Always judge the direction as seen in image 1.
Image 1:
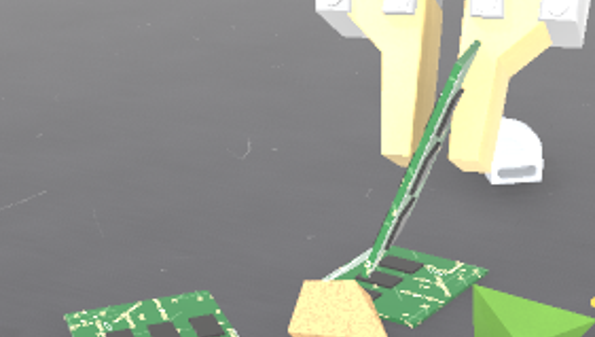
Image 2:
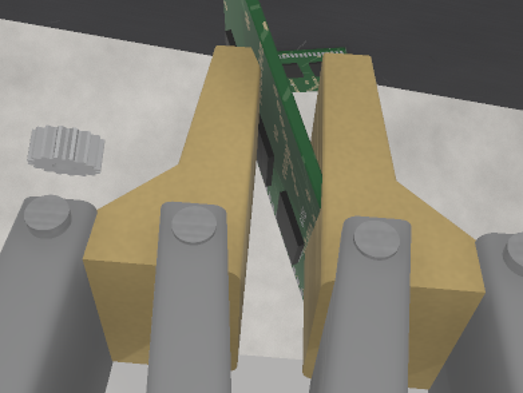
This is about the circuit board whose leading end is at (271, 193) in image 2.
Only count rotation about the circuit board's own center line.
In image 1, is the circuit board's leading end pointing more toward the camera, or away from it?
Toward
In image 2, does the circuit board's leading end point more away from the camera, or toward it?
Away
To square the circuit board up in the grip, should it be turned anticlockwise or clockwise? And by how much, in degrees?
22° anticlockwise
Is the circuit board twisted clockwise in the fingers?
Yes
